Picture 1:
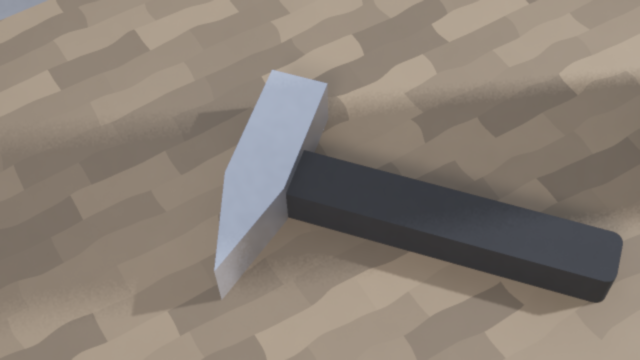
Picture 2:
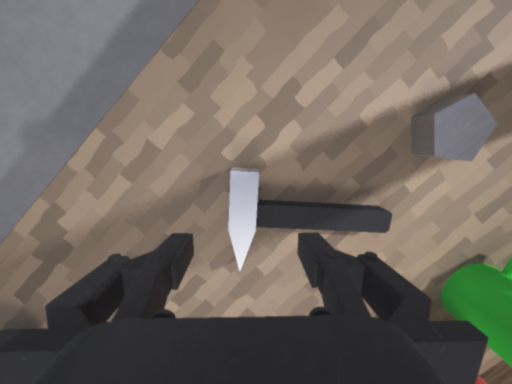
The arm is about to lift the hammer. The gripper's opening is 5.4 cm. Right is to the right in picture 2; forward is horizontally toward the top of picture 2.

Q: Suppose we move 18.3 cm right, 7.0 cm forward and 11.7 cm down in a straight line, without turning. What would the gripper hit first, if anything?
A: The pentagonal steel block
